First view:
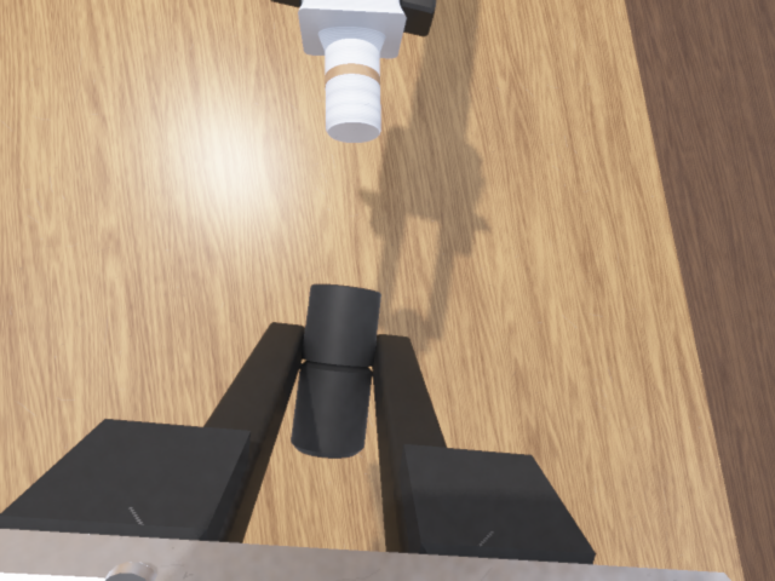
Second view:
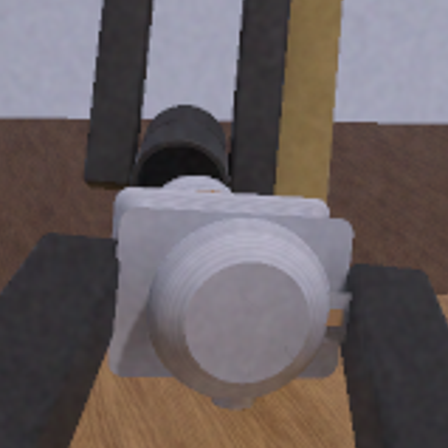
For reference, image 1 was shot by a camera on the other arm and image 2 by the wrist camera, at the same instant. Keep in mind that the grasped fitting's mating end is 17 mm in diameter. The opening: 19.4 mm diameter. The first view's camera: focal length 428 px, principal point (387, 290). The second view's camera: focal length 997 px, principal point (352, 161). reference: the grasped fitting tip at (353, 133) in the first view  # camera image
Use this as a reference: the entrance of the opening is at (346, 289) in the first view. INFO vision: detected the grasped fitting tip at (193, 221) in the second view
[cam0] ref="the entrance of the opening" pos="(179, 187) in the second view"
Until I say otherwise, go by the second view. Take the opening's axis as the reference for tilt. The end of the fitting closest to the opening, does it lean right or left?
It leans left.

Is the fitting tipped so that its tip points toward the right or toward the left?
Its tip points toward the left.

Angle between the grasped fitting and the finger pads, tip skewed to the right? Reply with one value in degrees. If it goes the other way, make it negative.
-11

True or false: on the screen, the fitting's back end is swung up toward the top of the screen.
True

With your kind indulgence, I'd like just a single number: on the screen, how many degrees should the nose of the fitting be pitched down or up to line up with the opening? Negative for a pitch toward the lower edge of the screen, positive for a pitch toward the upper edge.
+2°

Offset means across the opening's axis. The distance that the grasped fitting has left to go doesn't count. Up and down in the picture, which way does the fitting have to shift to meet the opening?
Down

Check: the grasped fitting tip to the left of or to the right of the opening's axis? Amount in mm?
Right, 4 mm

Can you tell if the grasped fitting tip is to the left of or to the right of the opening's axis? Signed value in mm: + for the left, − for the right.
-4

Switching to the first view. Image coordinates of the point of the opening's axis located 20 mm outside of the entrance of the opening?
(353, 227)

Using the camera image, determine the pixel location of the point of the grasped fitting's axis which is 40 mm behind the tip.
(351, 7)

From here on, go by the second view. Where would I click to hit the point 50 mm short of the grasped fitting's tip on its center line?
(240, 310)

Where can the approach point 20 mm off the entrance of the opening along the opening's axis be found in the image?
(176, 211)

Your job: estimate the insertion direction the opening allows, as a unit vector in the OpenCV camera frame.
[-0.13, -0.22, 0.97]

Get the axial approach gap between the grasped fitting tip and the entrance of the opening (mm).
48 mm

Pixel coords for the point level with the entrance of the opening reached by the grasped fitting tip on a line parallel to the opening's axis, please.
(197, 162)

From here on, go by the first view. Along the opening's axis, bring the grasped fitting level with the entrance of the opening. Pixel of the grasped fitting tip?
(335, 285)

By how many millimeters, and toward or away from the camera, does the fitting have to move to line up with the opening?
6 mm away from the camera.

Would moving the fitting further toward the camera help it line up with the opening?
No
